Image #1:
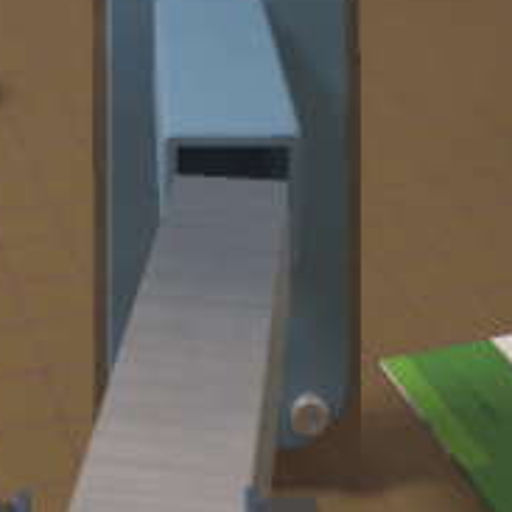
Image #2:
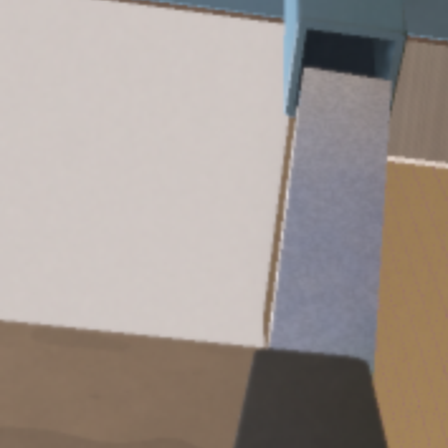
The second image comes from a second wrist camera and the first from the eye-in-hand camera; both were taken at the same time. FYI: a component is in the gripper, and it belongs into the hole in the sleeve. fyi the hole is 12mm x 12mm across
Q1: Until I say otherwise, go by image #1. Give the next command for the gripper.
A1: Tilt the component's rear end 9 degrees right and 5 degrees farther from the camera, pivoting on its tip. Shift the component 1 mm right and 1 mm farther from the camera. Then slide it straight in.
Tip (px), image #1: [232, 235]
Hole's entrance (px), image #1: [233, 203]
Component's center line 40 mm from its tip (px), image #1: [181, 490]
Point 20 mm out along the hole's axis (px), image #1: [250, 313]
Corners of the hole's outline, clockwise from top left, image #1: [176, 146], [289, 145], [290, 260], [176, 261]
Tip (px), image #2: [341, 107]
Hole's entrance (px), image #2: [343, 75]
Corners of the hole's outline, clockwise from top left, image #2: [306, 28], [396, 40], [379, 120], [294, 109]
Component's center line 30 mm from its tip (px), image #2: [325, 274]
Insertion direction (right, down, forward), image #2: [-0.01, -0.72, 0.69]
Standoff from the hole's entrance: 7 mm
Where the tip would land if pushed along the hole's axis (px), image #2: [340, 79]
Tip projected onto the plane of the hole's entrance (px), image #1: [226, 199]
